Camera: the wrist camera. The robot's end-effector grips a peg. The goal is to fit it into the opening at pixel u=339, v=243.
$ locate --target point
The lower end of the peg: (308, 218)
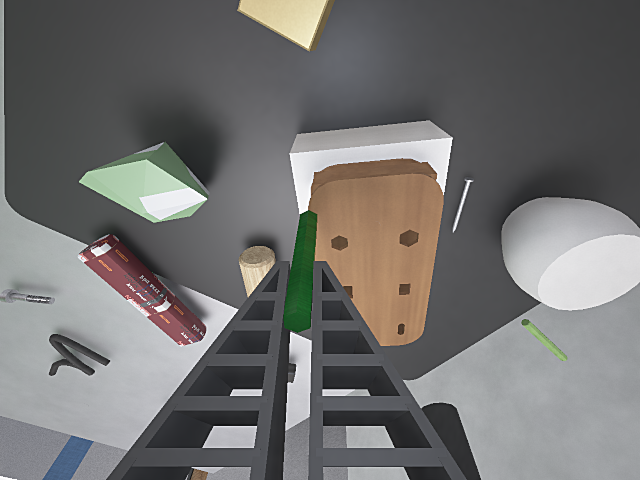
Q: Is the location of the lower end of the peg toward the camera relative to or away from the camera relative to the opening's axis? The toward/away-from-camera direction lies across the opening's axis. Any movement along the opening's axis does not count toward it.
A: Toward

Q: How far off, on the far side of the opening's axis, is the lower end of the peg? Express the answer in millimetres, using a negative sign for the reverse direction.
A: -13.6

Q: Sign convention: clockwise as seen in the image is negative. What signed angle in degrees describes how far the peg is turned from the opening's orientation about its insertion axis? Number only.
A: -6
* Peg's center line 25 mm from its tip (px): (305, 250)
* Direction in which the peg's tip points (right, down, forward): [0.02, -0.56, 0.83]
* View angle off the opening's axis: 35°
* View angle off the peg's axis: 30°

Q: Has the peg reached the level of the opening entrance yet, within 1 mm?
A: Yes
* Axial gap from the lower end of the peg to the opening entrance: 0.2 mm
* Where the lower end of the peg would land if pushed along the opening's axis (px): (308, 218)
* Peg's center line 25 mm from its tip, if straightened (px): (304, 250)
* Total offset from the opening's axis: 20.4 mm
